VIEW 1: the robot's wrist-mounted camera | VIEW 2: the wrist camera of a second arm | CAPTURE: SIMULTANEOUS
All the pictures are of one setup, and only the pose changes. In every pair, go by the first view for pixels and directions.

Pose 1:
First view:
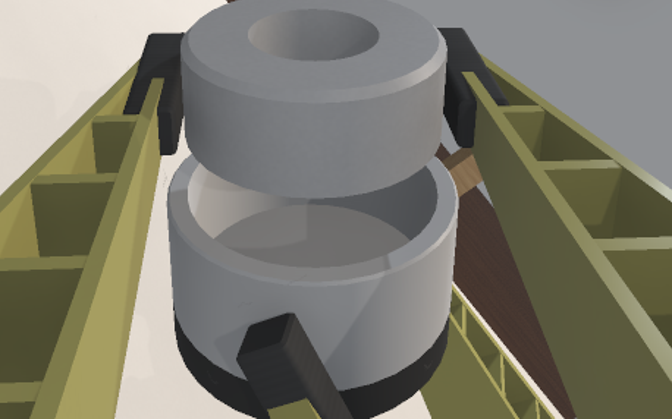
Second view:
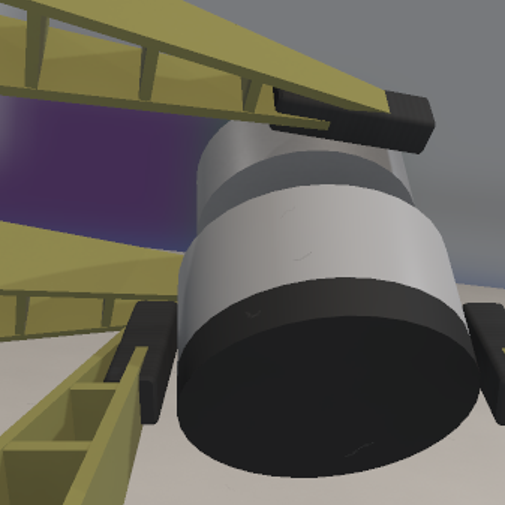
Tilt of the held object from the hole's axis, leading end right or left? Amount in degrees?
0°
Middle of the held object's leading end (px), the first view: (312, 123)
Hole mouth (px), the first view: (312, 184)

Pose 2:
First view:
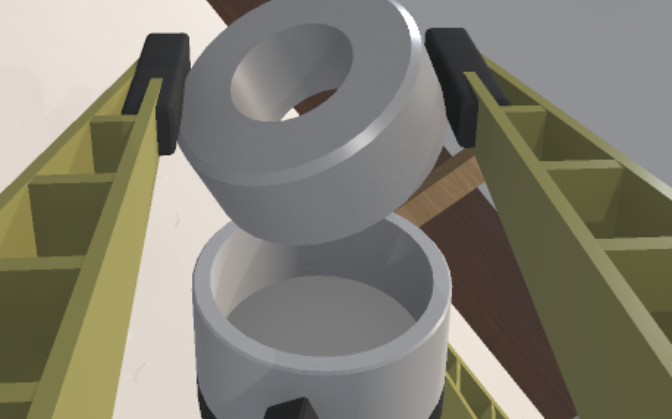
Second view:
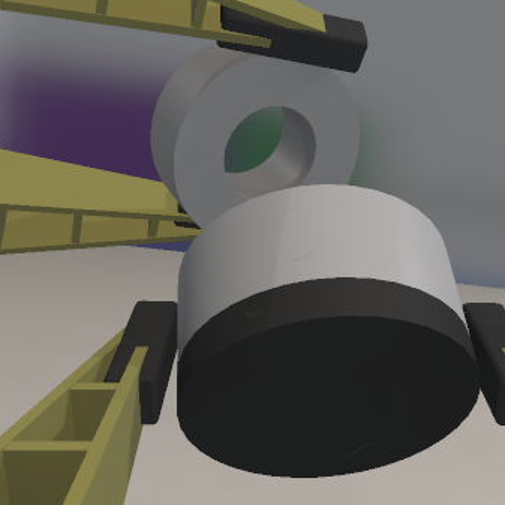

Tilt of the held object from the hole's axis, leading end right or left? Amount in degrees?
21° right
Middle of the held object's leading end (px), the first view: (326, 134)
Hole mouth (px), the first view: (321, 270)
